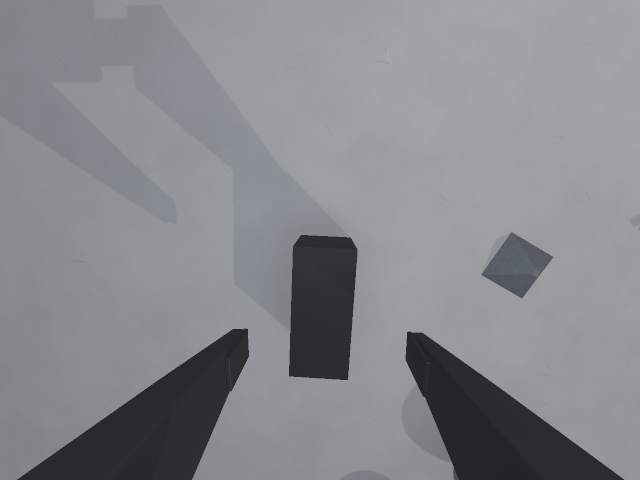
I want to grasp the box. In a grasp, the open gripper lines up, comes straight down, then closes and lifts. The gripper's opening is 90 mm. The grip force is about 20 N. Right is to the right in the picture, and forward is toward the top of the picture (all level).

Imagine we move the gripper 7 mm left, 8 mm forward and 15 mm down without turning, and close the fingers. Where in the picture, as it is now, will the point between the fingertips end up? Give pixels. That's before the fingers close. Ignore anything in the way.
(314, 318)

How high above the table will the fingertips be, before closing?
53 mm

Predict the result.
The fingers miss it, and close on air.

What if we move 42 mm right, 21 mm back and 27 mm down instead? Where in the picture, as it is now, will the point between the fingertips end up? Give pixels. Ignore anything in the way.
(387, 349)

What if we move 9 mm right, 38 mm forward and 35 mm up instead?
(349, 308)
